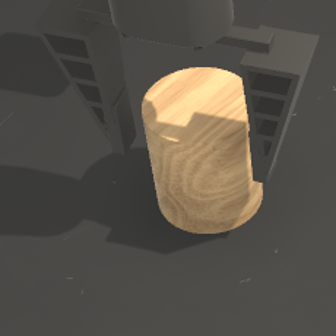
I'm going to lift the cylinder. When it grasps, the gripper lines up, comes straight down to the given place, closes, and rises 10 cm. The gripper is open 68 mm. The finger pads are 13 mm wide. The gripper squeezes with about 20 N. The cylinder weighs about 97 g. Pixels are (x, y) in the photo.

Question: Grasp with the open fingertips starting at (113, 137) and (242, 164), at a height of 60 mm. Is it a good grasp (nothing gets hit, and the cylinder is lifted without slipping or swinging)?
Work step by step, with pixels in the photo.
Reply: Way in: clear.
The fingers overlap it by 5 mm from their tips.
They meet a corner or a slope.
That's too steep for friction to hold.
Answer: No
